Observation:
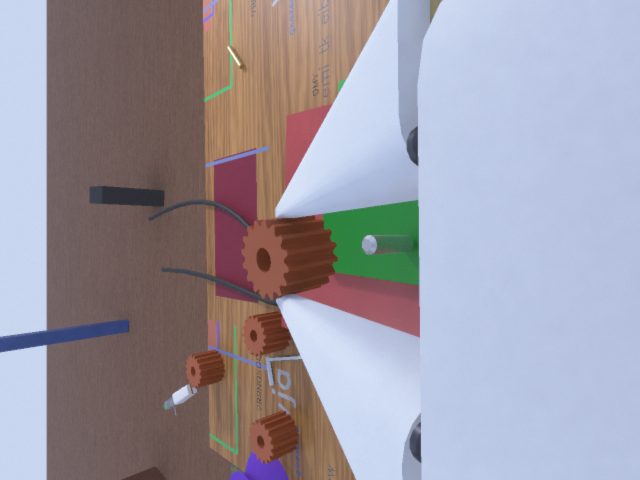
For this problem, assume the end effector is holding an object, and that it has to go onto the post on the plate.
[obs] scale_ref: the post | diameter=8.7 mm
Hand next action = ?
Tilt the object's rear end 6° toward the top of the picture, pivoting on its leading end. Shift the object 1.8 mm toward the top of the picture and 3.1 mm nearer to the camera. Then guide it straight on.
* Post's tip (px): (366, 245)
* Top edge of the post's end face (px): (366, 239)
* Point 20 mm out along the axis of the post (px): (334, 246)
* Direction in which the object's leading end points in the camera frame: [0.73, -0.12, 0.67]
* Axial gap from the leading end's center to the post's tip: 29.8 mm
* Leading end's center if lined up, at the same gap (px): (317, 246)
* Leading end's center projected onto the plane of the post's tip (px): (361, 249)
